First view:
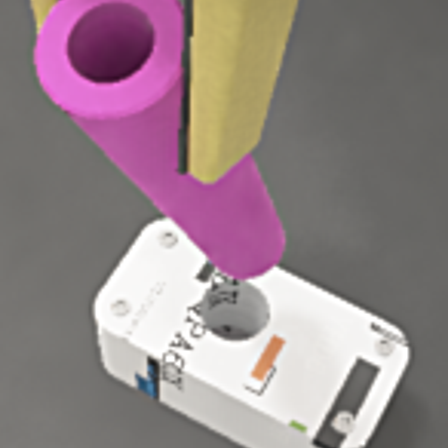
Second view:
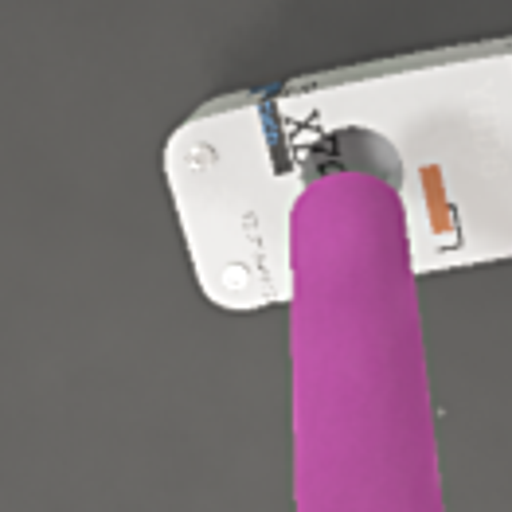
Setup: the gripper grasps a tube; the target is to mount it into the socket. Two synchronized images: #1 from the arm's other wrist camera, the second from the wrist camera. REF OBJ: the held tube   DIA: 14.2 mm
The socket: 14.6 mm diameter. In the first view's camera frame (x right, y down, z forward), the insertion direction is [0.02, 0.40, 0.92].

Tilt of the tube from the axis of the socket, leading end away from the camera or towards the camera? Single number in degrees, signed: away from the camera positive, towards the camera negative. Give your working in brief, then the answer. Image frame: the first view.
Leading end at (245, 241)
50 mm back along its center line: (190, 159)
If it were straight, that would be at (271, 39)
The difference has a component of 106.8 px towards the camera
At about 5.71 px/mm, that's 106.8 / 5.71 = 18.7 mm
Its back end leans asin(18.7 / 50) = 22° that way, so its leading end points away from the camera
Answer: 22
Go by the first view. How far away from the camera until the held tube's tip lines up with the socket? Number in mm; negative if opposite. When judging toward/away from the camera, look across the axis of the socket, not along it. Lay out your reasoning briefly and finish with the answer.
The first view: leading end at (245, 241), socket at (234, 309)
The second view: leading end at (347, 218), socket at (352, 174)
Let g be the gap along the axis, d the offset away from the first view's camera, and s the offset to the right in the first view
s ≈ 0.2 mm
In the first view it looks 12.4 mm out along the axis: 0.48 g + 0.88 d = 12.4
In the second view it looks 5.5 mm out along the axis: 0.21 g - 0.73 d - 0.65 s = 5.5
Solving: g = 26.2 mm, d = -0.2 mm
Answer: 0.2
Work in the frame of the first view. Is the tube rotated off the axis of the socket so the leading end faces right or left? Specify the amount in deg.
right, 9 degrees
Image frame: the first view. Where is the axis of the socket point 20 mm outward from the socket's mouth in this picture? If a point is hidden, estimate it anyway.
(241, 258)
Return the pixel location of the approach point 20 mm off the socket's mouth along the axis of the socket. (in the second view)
(347, 206)
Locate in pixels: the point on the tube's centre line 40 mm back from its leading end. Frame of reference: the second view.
(366, 463)
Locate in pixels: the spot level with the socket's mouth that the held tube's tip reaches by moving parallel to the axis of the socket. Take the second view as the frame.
(353, 174)
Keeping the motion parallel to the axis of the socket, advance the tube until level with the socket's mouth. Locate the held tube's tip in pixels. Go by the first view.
(235, 310)
